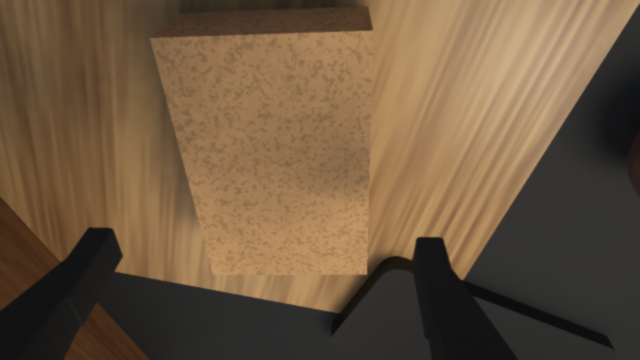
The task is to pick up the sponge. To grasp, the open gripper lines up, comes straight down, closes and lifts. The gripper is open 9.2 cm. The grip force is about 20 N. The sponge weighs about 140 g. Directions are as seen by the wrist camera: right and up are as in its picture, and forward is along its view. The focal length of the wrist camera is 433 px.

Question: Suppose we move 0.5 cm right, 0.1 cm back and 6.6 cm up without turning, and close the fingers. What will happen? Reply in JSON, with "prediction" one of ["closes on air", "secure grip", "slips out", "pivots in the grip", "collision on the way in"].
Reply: {"prediction": "secure grip"}
